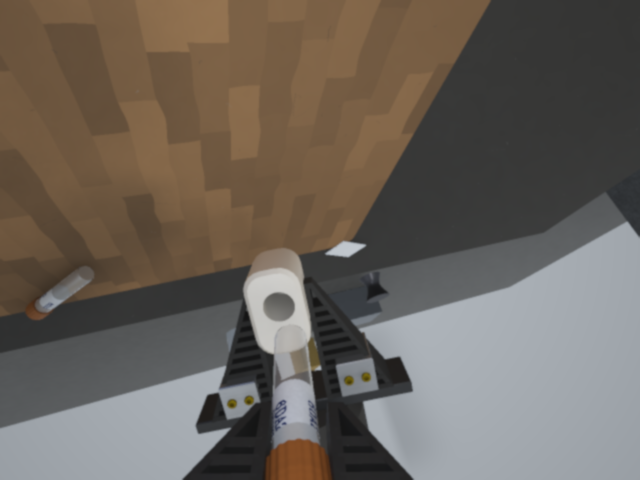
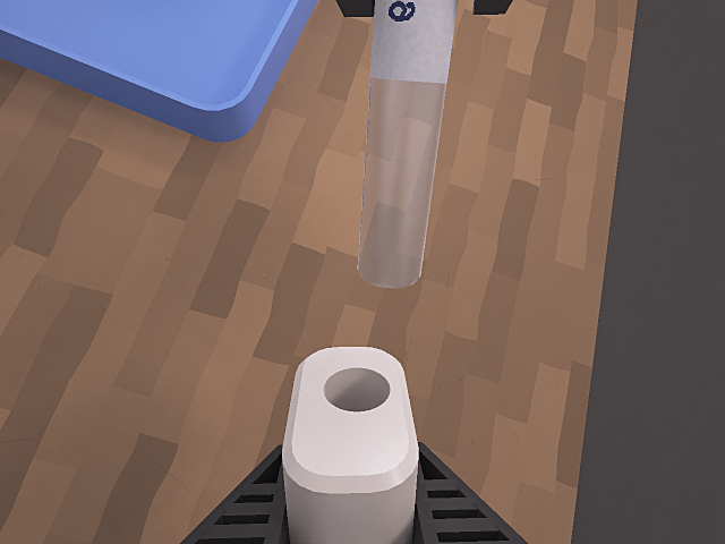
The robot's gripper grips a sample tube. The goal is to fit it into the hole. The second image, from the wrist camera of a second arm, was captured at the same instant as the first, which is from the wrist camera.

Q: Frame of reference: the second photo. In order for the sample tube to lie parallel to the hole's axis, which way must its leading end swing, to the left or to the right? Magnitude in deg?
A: Right, 3 degrees
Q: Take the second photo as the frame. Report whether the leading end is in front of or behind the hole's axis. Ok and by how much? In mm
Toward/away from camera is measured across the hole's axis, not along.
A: In front, 0.5 mm
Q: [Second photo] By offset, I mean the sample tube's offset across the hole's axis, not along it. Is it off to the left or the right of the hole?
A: right
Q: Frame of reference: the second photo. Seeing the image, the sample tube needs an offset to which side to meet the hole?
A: The left
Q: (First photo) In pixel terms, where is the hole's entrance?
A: (279,307)
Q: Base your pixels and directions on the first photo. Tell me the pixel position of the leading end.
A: (290,337)
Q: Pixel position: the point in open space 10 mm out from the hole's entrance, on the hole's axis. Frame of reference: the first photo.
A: (277,318)
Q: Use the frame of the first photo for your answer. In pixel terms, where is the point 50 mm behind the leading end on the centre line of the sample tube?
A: (296,452)
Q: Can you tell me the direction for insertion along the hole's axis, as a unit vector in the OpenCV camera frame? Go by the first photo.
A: [-0.04, -0.26, 0.97]
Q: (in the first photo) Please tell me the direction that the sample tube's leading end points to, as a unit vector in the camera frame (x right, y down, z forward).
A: [-0.10, -0.25, 0.96]
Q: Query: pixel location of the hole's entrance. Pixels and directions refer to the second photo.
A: (356,388)
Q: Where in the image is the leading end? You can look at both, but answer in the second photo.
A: (388,275)
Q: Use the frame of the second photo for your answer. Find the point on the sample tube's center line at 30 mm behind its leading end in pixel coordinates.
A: (407,90)
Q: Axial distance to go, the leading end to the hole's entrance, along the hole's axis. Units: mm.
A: 25.2 mm
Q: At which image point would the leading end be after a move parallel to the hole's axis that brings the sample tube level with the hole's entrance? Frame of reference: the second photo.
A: (384,390)
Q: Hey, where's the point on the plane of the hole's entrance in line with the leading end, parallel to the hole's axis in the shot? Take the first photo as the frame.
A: (292,306)
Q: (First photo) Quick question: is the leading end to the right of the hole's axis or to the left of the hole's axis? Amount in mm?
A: Right, 5.5 mm
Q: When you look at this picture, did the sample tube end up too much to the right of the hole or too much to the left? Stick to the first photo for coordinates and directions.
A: right
